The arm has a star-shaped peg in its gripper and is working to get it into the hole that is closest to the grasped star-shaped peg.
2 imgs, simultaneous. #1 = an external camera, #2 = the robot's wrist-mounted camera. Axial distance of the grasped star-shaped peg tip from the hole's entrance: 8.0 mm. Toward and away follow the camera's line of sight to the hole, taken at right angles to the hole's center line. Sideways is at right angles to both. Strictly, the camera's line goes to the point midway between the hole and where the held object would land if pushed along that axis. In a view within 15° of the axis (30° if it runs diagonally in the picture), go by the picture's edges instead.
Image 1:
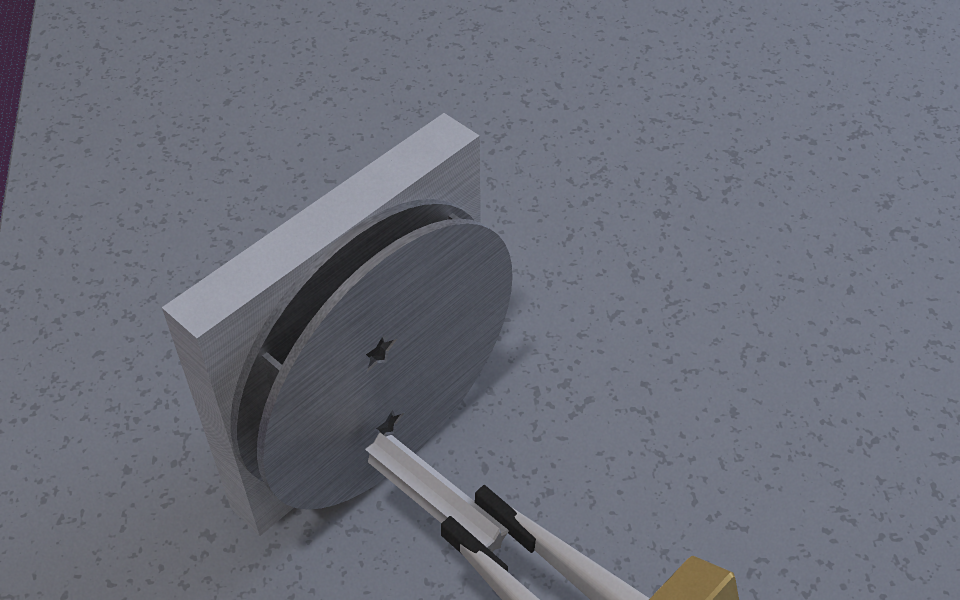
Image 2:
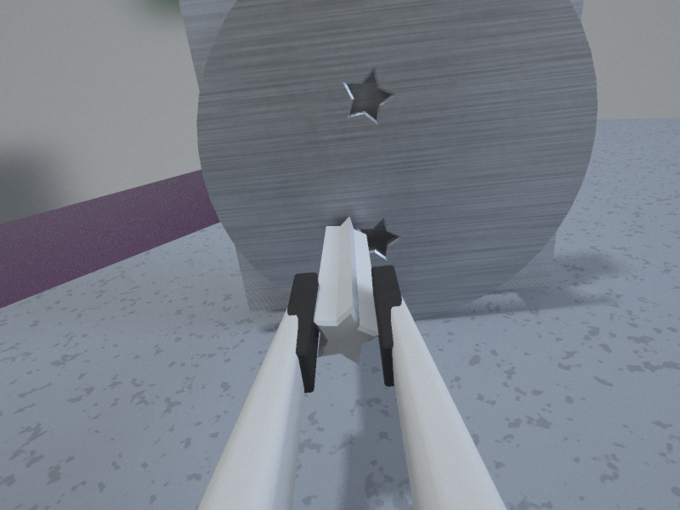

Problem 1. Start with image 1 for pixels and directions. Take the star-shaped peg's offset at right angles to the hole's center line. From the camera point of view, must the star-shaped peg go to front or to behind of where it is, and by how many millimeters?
To behind, 13 mm
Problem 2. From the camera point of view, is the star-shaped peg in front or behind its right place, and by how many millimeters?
In front, 13 mm
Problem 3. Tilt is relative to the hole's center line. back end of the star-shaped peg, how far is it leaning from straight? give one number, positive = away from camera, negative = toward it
-3°
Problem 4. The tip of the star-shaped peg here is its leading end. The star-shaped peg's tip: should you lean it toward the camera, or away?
toward
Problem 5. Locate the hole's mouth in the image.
[388, 426]
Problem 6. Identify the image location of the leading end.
[376, 445]
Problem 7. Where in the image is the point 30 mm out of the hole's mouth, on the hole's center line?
[426, 457]
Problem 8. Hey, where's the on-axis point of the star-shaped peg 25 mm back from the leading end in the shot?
[407, 470]
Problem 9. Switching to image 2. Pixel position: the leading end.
[344, 235]
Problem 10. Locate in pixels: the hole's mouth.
[377, 239]
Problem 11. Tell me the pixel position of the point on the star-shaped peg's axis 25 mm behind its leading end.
[344, 254]
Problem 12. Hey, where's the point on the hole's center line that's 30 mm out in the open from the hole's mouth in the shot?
[383, 265]
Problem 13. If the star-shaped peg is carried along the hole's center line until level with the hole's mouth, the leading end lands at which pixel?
[344, 230]
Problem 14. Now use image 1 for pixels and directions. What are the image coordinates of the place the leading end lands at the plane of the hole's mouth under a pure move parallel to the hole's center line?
[366, 436]
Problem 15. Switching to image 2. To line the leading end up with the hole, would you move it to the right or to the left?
right
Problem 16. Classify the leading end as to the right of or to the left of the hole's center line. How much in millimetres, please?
16 mm left
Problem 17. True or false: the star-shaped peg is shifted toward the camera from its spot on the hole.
True
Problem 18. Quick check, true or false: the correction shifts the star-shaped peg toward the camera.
False
